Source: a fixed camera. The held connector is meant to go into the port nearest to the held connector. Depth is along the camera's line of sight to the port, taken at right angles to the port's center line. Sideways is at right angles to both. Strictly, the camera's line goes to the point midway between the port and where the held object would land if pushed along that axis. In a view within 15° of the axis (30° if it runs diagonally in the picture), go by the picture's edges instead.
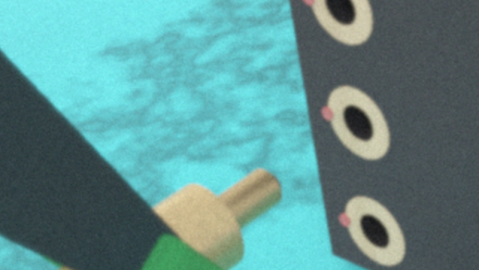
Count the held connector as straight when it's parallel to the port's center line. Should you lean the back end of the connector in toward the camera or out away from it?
toward
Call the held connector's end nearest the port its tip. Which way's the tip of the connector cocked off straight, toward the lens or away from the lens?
Toward
